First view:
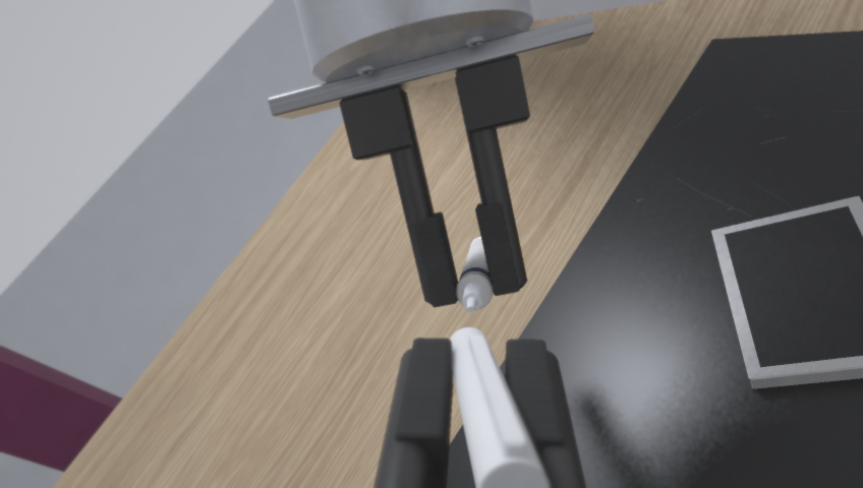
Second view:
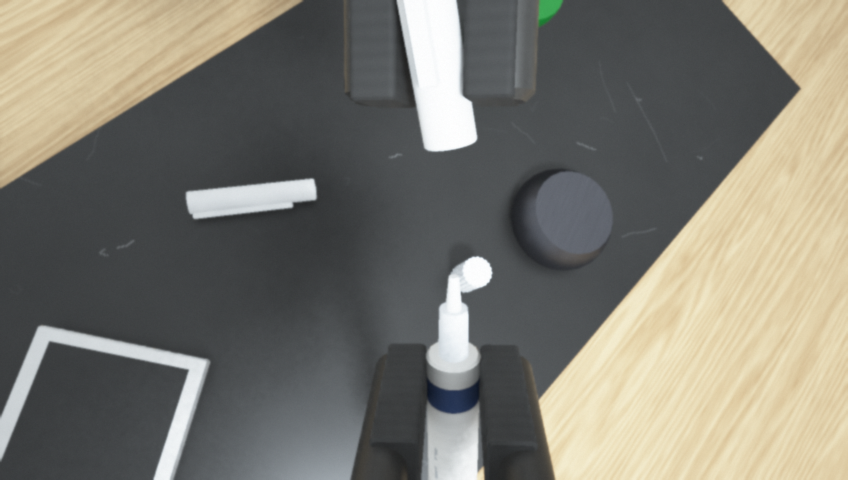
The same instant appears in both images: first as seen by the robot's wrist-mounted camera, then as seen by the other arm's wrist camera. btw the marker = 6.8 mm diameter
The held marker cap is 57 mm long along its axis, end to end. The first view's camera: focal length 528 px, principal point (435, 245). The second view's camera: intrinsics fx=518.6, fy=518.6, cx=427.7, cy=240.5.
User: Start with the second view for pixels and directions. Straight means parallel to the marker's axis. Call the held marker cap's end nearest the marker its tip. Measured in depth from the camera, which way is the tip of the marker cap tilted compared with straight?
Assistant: Toward the camera

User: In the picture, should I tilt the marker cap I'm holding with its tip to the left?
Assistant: Yes

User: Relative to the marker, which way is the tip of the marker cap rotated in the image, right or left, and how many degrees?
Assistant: Right, 10 degrees

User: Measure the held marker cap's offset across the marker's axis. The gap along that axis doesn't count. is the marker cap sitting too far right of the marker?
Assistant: no

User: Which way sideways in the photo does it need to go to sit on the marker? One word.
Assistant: right

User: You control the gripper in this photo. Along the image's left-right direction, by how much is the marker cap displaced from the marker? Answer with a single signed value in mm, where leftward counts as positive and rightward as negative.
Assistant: +0.7 mm

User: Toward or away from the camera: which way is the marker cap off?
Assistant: Away from the camera

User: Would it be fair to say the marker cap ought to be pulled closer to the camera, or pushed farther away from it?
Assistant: pulled
